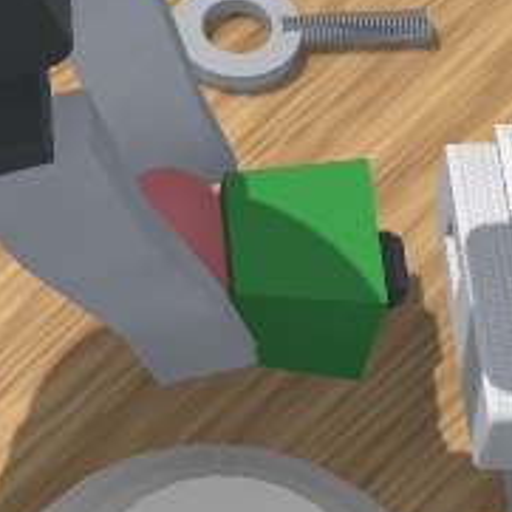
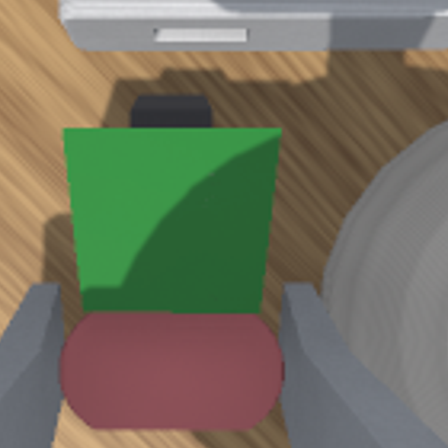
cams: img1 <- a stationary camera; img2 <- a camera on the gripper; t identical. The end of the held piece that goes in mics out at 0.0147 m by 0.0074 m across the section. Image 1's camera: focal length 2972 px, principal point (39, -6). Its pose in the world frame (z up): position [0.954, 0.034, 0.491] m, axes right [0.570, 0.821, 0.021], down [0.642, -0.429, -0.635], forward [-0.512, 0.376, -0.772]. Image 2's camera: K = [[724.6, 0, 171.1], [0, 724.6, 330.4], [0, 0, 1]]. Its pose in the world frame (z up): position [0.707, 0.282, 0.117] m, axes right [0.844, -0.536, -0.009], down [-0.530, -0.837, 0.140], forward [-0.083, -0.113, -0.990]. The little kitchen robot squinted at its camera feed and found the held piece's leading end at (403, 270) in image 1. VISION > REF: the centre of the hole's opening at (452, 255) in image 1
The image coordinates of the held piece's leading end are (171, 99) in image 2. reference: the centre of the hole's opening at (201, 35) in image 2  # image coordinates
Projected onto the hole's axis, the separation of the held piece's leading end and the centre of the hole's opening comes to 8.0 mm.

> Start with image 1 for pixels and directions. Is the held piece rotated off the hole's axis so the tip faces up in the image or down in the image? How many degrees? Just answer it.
down, 3°
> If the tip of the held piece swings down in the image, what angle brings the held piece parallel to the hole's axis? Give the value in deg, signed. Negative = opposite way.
-3
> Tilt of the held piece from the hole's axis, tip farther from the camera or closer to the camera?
farther
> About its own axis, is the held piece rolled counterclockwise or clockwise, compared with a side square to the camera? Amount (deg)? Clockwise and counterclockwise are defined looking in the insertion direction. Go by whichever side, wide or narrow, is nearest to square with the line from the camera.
counterclockwise, 34°
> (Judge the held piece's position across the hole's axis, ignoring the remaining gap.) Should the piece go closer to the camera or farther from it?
Closer
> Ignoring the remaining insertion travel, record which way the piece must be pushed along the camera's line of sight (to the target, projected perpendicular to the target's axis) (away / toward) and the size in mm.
Toward, 13.0 mm
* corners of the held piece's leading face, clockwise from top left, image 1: (402, 238), (409, 286), (403, 302), (397, 254)
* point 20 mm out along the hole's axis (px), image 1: (354, 257)
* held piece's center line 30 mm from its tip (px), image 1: (260, 267)
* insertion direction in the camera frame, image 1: [1.00, -0.02, 0.04]
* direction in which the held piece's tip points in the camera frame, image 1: [0.99, 0.03, 0.10]
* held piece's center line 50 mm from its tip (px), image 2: (171, 373)
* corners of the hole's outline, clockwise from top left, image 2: (153, 28), (251, 28), (246, 41), (155, 41)
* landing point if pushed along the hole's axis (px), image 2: (171, 53)
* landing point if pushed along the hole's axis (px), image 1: (441, 269)
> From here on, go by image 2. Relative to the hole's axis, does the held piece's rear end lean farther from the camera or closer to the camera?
closer
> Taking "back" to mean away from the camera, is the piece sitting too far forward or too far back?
too far back
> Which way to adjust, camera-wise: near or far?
Near.
